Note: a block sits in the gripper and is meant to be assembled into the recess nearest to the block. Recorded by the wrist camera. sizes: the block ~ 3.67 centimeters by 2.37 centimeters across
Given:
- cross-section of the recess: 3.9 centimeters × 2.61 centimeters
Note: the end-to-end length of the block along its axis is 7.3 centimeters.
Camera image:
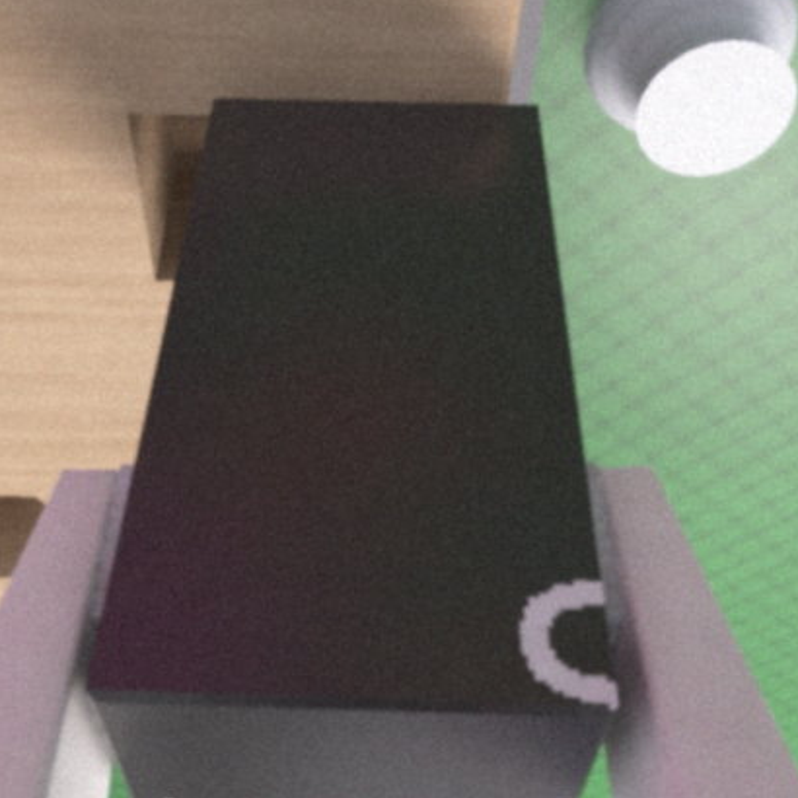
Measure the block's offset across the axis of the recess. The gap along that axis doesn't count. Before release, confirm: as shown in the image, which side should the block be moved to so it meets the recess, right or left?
Left
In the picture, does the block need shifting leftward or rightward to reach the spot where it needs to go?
It needs shifting leftward.
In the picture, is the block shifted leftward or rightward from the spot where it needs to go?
It's shifted rightward.
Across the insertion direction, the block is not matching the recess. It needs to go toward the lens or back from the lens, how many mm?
Back from the lens, 4.6 mm.
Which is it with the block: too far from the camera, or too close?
Too close to the camera, 4.6 mm.
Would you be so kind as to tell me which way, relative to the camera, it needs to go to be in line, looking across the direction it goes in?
Away from the camera
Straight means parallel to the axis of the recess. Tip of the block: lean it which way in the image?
Left
